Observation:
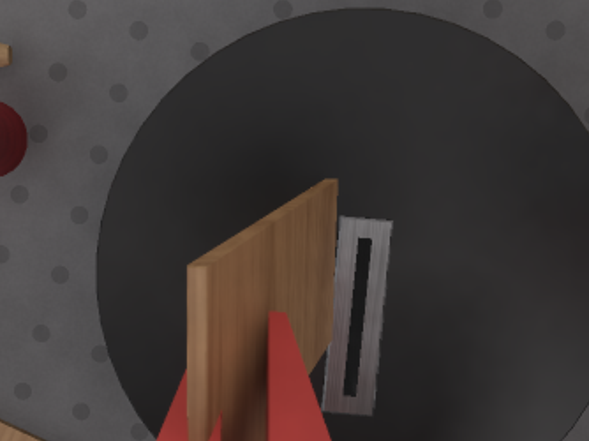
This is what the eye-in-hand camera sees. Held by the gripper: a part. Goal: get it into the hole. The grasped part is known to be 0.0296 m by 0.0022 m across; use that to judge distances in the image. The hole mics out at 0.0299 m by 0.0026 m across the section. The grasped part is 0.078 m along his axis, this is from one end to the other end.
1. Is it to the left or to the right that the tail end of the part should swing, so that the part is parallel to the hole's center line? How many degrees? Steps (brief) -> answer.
Tip at (329, 260)
50 mm back along its center line: (261, 333)
If it were straight, that would be at (351, 290)
The difference has a component of 89.1 px to the left
At about 7.62 px/mm, that's 89.1 / 7.62 = 11.7 mm
Its tail end leans asin(11.7 / 50) = 14° that way, so its tip points to the right
So: 14 deg right

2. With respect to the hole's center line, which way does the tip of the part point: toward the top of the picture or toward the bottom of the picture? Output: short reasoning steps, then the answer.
Tip at (329, 260)
50 mm back along its center line: (261, 333)
If it were straight, that would be at (351, 290)
The difference has a component of 45.5 px toward the bottom of the picture
At about 7.53 px/mm, that's 45.5 / 7.53 = 6.0 mm
Its tail end leans asin(6.0 / 50) = 7° that way, so its tip points toward the top of the picture
So: Up

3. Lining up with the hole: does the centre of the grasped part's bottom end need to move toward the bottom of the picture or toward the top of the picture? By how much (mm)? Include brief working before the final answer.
Tip at (329, 260), hole at (357, 317)
Gap along the axis ≈ 4.3 mm
Pushed straight in, it lands at (327, 258)
Its miss has a component of 59.1 px toward the top of the picture
Scale that way ≈ 5.34 px/mm
Offset = 59.1 / 5.34 = 11.1 mm
So: 11.1 mm down

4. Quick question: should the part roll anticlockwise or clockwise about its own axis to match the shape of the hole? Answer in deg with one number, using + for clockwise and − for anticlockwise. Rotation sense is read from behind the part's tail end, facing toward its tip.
3
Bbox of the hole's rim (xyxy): [342, 237, 372, 396]
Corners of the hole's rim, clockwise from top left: (358, 237), (372, 238), (356, 396), (342, 395)
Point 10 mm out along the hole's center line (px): (362, 325)
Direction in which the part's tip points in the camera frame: [0.28, -0.23, 0.93]
